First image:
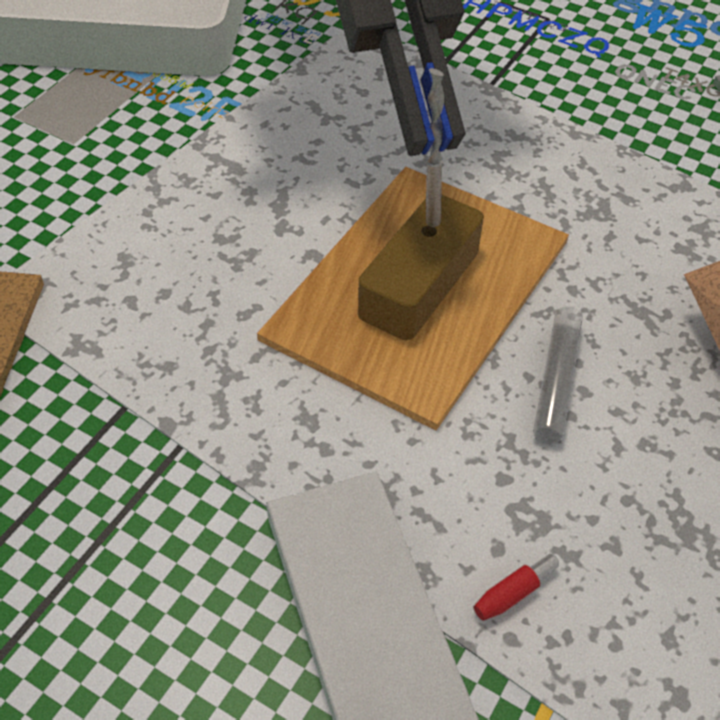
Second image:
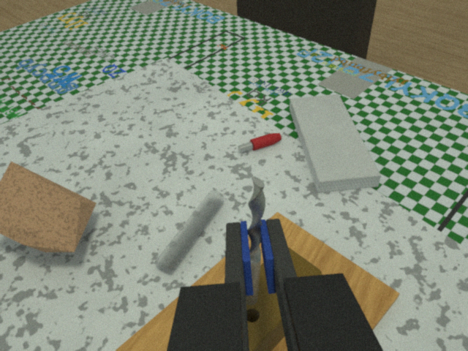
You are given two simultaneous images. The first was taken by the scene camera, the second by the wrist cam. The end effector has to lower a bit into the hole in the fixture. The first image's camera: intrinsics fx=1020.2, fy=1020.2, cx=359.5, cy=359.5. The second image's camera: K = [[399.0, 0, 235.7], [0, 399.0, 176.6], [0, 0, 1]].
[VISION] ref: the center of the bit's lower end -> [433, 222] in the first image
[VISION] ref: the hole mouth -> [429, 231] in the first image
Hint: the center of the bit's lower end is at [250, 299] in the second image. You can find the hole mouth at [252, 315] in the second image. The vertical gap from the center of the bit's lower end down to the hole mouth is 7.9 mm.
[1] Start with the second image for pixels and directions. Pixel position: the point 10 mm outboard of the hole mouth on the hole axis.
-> [251, 304]
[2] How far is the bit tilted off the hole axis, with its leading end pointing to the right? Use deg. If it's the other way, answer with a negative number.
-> -4
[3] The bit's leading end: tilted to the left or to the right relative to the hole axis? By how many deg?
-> 4° left
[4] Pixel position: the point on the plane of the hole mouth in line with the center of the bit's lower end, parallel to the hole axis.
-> [251, 308]
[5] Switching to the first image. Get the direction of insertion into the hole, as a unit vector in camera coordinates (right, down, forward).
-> [-0.02, 0.62, 0.78]
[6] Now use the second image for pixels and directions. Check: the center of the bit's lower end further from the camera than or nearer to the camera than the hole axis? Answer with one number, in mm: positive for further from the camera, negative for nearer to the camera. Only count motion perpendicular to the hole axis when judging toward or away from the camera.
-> 3
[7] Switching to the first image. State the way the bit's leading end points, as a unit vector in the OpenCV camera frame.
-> [0.04, 0.60, 0.80]
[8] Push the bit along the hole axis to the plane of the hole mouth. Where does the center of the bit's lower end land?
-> [431, 236]
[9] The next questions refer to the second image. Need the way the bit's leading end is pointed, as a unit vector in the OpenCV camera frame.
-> [-0.01, 0.72, 0.69]
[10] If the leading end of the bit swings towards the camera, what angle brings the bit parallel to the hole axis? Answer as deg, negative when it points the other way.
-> 0
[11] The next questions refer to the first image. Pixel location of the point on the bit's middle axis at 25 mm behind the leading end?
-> [434, 176]
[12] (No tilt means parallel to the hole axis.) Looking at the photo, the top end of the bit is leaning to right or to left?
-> left
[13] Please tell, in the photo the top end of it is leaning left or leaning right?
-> left
